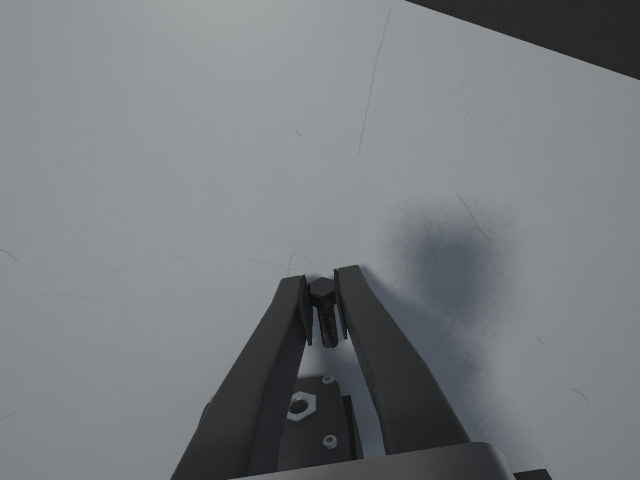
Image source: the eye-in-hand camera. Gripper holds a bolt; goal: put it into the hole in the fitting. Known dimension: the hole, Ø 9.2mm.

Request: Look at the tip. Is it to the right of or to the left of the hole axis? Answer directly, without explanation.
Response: right

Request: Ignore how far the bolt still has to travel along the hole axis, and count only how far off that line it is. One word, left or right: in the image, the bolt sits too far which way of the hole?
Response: right

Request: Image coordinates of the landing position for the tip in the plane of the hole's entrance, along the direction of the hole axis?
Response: (339, 382)

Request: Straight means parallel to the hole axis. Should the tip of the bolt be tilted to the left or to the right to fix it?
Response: The tip should be tilted to the right.

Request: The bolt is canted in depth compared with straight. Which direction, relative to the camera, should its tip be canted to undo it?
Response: Toward the camera

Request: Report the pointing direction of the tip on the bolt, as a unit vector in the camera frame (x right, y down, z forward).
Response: [0.11, 0.81, 0.58]

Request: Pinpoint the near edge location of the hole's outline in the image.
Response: (299, 412)

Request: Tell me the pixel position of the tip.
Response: (330, 342)

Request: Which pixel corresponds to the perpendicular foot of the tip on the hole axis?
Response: (286, 364)

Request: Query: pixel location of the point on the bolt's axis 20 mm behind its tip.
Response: (326, 313)

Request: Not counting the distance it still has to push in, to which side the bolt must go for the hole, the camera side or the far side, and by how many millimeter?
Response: To the camera side, 7.5 mm.

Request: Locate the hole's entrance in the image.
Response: (298, 405)

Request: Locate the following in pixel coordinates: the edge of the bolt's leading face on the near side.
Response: (332, 348)
